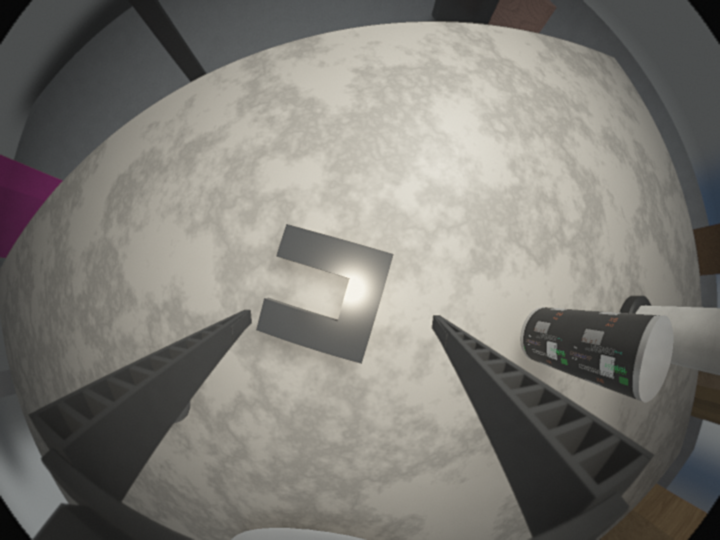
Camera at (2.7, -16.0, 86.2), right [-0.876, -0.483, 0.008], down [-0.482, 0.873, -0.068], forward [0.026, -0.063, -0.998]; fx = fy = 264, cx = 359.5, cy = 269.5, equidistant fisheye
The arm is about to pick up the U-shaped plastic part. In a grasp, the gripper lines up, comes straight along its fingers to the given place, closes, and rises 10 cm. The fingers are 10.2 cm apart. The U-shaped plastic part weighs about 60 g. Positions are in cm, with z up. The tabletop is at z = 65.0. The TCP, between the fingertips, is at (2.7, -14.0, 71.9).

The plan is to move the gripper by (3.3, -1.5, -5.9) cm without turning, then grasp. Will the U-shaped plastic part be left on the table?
Yes

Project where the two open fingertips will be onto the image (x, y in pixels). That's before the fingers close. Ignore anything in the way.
(255, 271) and (382, 274)

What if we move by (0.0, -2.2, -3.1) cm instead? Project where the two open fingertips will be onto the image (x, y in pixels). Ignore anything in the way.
(283, 283) and (434, 286)

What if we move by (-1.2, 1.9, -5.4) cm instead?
(280, 337) and (413, 341)

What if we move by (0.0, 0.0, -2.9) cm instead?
(268, 312) and (419, 316)

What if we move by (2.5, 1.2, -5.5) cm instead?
(247, 306) and (376, 311)

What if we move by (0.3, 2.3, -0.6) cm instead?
(236, 343) and (406, 352)

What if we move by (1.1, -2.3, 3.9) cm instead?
(221, 267) and (460, 272)
